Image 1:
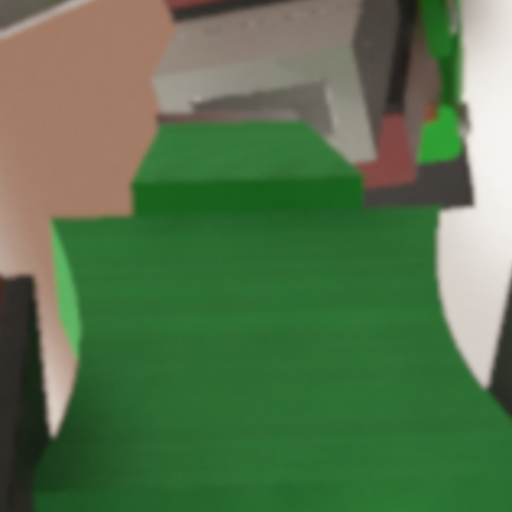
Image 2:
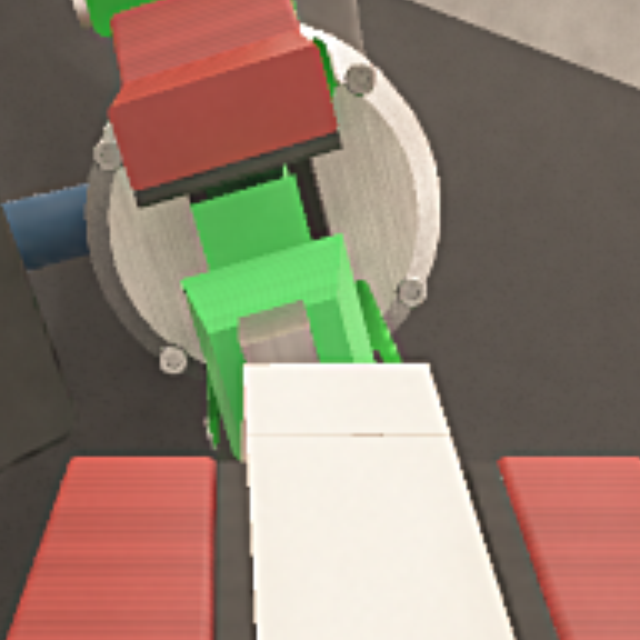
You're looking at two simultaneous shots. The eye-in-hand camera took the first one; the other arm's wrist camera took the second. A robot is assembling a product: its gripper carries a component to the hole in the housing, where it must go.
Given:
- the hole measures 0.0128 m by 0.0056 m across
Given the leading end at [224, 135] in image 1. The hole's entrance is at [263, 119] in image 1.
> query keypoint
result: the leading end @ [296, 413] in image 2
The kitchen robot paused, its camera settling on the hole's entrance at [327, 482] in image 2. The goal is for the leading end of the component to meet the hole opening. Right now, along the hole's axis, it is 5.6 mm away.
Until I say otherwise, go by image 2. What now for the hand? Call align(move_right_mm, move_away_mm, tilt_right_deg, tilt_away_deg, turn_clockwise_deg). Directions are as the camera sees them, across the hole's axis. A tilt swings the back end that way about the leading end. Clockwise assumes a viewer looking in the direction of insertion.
align(1.5, 2.5, 1, -16, -16)
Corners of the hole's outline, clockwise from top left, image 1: [191, 102], [323, 81], [336, 135], [207, 153]
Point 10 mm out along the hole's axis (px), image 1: [244, 176]
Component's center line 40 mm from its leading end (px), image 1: [274, 450]
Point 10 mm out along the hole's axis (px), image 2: [316, 406]
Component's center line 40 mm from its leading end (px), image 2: [278, 303]
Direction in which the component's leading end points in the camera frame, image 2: [-0.01, 0.33, -0.94]
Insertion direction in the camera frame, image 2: [0.01, 0.58, -0.82]
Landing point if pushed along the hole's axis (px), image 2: [301, 457]
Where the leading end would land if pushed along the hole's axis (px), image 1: [236, 105]
